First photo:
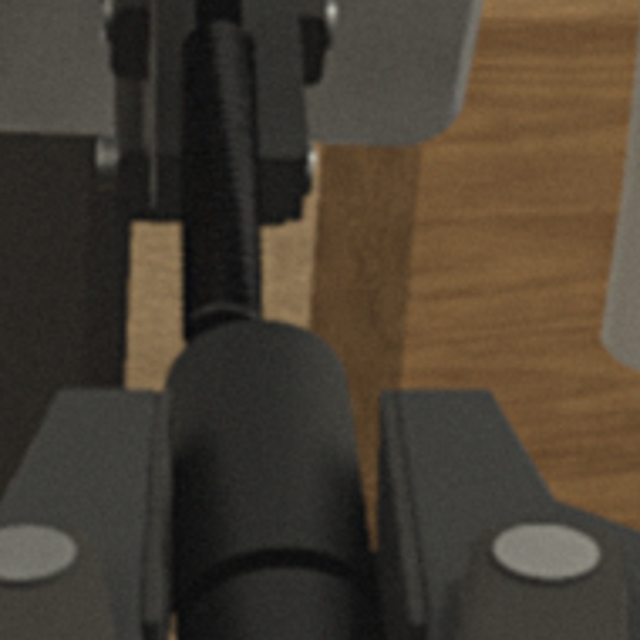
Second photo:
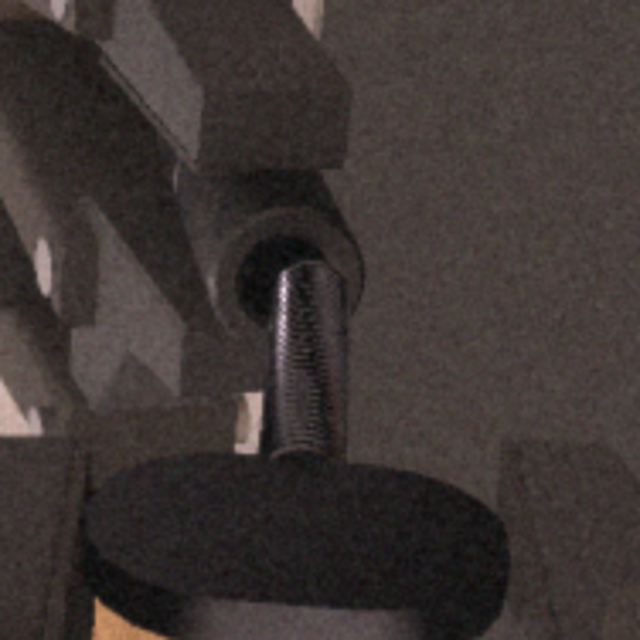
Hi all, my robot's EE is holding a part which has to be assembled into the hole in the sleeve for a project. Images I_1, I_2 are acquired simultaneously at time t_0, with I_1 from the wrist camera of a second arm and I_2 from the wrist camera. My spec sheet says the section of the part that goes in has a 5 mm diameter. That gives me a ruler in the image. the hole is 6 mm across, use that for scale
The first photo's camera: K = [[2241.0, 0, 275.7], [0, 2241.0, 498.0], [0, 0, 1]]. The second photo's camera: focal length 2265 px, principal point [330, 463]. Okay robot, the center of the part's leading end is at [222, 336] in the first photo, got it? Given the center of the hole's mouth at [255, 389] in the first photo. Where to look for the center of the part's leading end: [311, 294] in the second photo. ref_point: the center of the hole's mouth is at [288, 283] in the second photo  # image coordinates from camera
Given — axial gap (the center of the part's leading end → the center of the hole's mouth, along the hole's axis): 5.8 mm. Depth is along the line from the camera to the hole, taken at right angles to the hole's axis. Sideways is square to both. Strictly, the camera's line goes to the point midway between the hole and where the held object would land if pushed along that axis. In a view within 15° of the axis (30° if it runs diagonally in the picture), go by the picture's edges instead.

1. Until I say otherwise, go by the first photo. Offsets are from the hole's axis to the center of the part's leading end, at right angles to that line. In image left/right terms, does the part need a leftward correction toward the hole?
No

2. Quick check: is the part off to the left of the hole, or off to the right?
It's off to the left.

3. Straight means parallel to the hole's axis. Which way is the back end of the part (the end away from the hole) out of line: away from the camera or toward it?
Toward it

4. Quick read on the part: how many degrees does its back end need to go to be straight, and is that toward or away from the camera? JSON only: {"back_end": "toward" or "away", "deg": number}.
{"back_end": "away", "deg": 11}

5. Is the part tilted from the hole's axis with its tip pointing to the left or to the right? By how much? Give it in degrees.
3° left

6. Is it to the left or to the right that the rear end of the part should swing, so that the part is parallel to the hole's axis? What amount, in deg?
3° left

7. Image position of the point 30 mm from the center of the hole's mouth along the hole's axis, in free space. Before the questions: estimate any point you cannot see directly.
[228, 112]

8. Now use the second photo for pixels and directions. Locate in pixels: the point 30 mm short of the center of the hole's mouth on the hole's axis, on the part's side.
[375, 487]

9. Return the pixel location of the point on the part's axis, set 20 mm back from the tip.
[303, 437]

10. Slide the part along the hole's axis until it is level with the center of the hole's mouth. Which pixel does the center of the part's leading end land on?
[296, 261]

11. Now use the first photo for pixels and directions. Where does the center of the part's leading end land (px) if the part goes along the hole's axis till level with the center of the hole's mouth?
[227, 396]

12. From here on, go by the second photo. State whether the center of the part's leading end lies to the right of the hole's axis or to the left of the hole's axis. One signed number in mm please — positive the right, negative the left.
1

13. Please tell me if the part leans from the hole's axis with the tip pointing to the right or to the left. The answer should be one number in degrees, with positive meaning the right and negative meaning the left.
11
